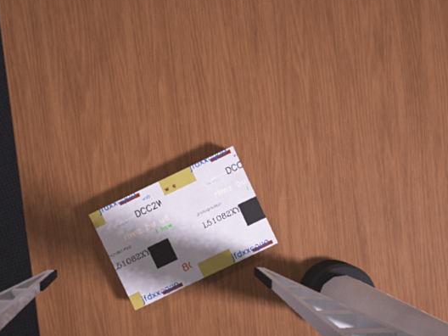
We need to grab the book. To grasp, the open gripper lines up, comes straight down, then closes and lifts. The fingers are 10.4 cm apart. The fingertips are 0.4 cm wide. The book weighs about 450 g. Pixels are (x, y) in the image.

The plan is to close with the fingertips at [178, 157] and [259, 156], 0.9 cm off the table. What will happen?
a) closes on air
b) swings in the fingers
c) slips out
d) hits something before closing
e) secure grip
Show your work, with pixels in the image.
Way in: clear.
The fingers overlap it by 1.3 cm from their tips.
They meet a corner or a slope.
That's too steep for friction to hold.
Answer: c
